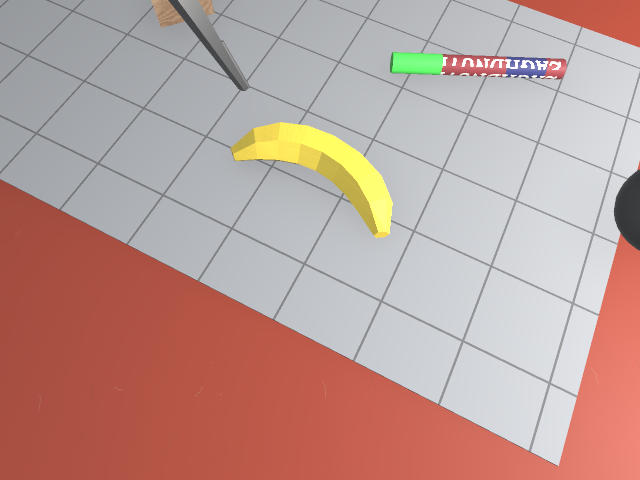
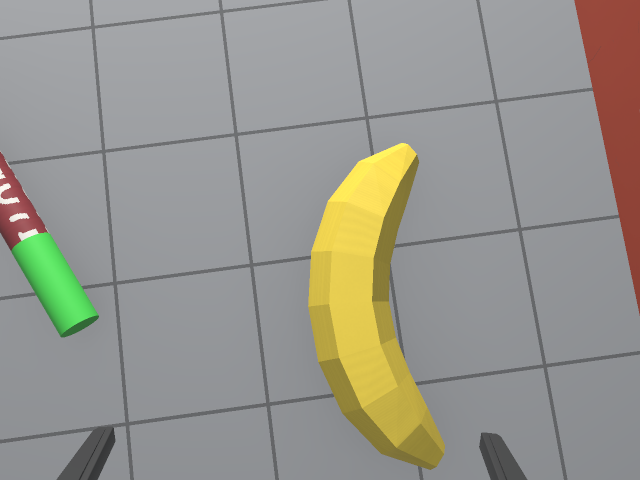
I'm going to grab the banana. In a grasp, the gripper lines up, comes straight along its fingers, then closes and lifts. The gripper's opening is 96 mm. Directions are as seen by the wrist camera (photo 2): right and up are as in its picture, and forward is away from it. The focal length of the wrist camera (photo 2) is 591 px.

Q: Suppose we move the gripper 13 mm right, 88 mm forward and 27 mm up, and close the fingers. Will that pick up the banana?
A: Yes
